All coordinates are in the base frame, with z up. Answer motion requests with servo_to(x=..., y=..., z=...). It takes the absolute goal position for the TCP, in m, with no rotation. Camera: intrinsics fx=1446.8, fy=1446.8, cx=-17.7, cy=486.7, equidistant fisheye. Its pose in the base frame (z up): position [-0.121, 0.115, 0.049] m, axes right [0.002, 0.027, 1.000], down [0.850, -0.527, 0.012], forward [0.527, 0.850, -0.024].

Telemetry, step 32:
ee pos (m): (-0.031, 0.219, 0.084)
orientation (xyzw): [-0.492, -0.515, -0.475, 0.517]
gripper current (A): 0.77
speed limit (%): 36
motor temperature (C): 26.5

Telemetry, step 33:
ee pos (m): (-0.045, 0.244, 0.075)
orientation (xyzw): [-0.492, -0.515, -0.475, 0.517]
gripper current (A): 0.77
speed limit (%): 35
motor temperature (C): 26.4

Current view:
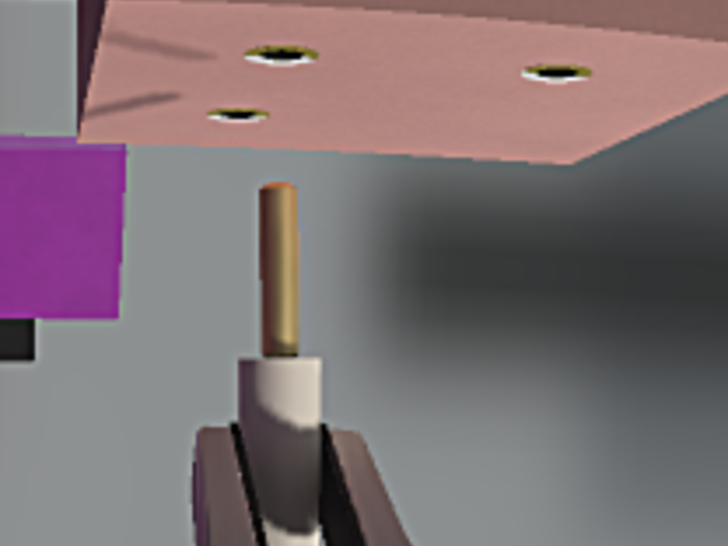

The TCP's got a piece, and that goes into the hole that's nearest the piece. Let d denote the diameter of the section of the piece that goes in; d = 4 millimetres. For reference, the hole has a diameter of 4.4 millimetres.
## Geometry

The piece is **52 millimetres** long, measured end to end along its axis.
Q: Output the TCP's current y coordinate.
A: 0.244
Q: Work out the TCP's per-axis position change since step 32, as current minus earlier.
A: (-0.014, 0.025, -0.009)
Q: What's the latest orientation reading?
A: [-0.492, -0.515, -0.475, 0.517]
